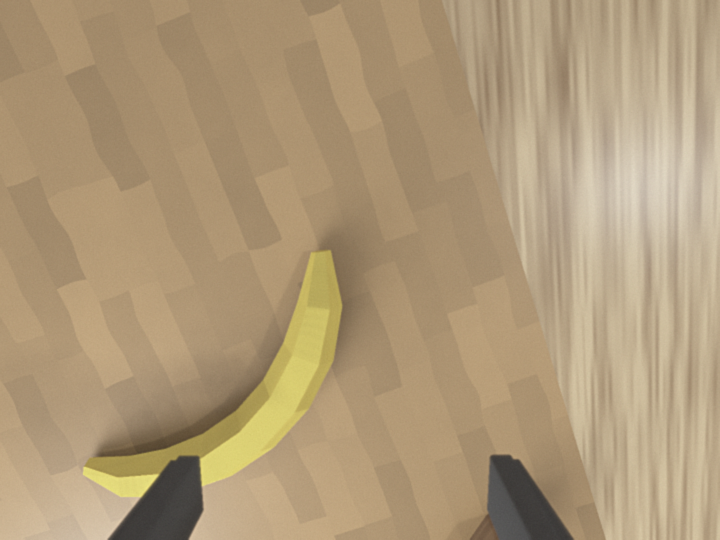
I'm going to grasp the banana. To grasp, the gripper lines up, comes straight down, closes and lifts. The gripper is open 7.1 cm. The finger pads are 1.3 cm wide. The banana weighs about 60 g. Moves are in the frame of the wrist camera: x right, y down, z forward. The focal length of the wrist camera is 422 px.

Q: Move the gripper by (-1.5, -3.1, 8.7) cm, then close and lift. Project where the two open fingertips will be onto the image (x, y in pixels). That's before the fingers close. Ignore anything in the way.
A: (241, 317) and (397, 317)

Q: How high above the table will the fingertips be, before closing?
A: 1.8 cm

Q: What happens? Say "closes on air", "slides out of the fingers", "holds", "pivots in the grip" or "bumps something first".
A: slides out of the fingers

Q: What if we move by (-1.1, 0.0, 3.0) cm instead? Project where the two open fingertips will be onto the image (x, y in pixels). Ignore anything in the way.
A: (203, 435) and (425, 435)

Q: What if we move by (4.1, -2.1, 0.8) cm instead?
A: (366, 389) and (631, 388)

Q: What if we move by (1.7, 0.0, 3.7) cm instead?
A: (294, 427) and (505, 427)
